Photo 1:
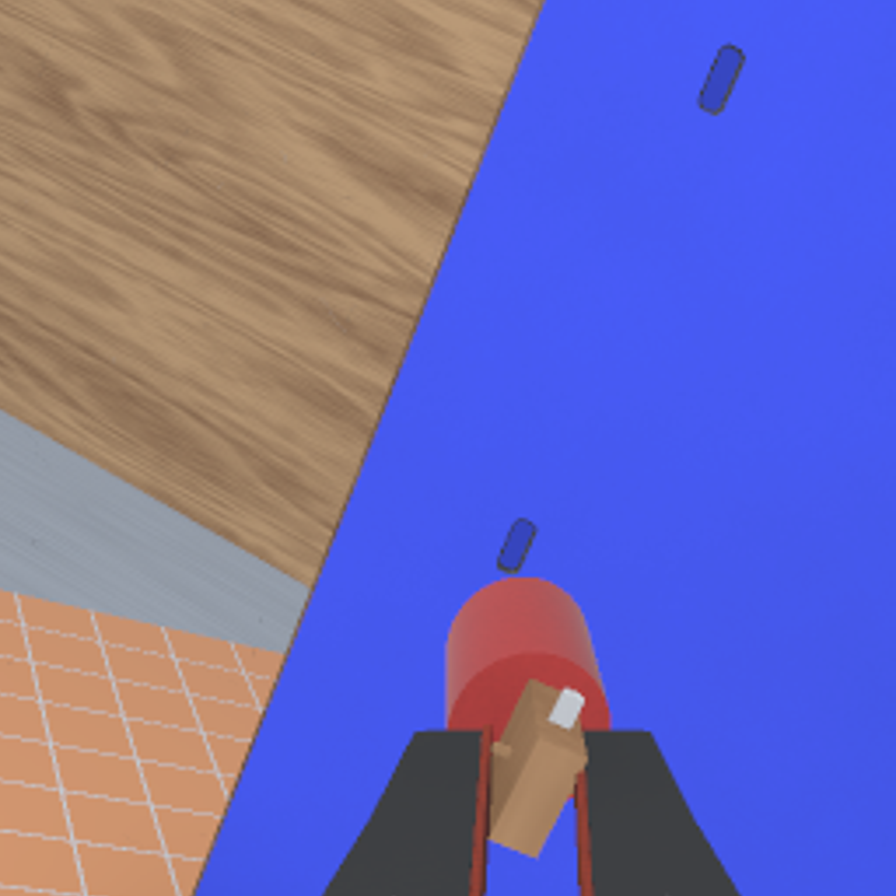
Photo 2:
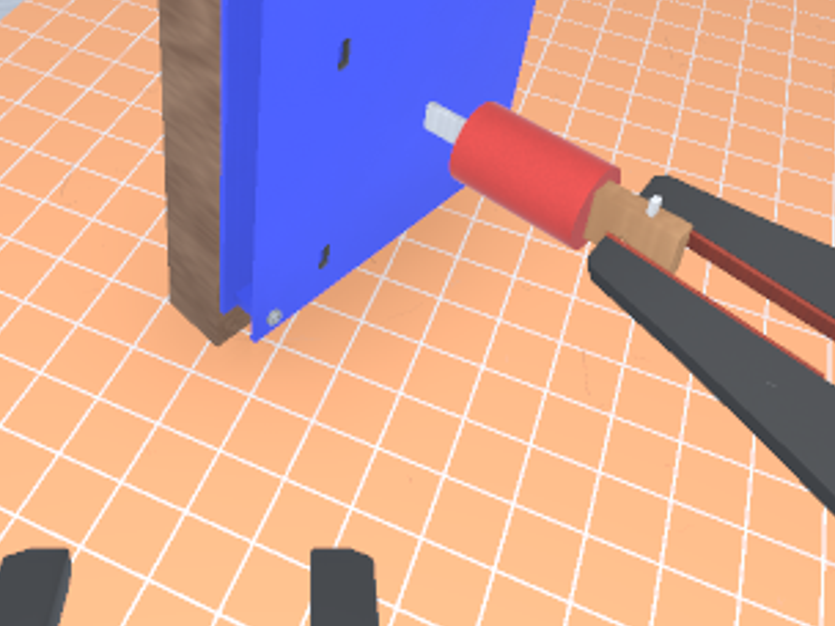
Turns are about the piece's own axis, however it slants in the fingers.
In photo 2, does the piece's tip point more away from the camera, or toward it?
away
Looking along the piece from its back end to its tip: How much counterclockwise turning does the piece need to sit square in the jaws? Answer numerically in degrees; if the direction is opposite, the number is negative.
25.4
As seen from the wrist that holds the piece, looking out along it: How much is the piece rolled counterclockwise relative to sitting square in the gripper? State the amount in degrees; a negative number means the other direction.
-25.4
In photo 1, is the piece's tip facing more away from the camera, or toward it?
away
